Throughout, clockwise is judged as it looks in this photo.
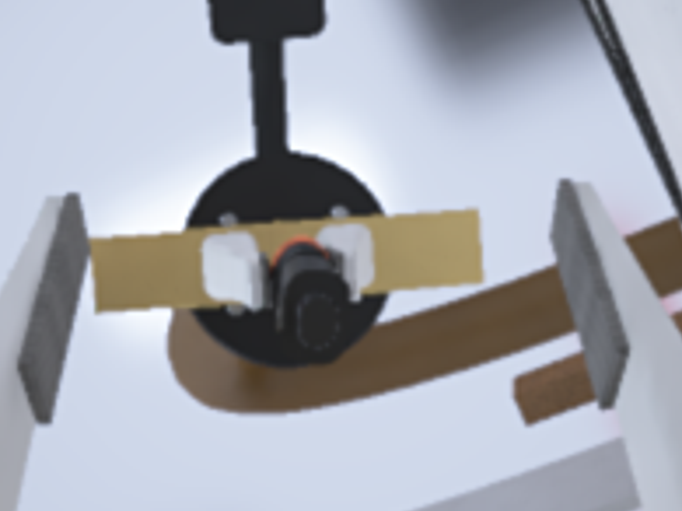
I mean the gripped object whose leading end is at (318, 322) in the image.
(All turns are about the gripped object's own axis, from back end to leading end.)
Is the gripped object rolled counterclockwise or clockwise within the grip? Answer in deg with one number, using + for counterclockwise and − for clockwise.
-10

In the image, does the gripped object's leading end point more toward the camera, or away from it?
Toward

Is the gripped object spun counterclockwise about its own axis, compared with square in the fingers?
No
